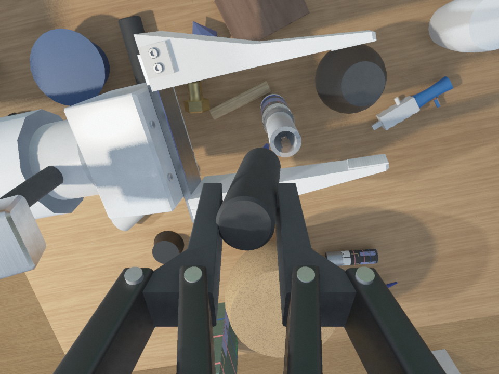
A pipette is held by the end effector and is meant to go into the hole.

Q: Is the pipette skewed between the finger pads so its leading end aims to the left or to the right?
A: right
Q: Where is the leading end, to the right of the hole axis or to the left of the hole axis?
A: left
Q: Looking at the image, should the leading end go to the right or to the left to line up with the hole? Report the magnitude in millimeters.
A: right, 10.5 mm
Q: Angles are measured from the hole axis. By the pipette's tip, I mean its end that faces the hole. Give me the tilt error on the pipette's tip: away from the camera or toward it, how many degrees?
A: Away from the camera, 4°
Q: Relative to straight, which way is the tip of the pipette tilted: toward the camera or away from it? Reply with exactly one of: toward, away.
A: away
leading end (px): (267, 145)
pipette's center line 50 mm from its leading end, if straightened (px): (271, 174)
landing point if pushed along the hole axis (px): (266, 143)
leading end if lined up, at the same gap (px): (286, 143)
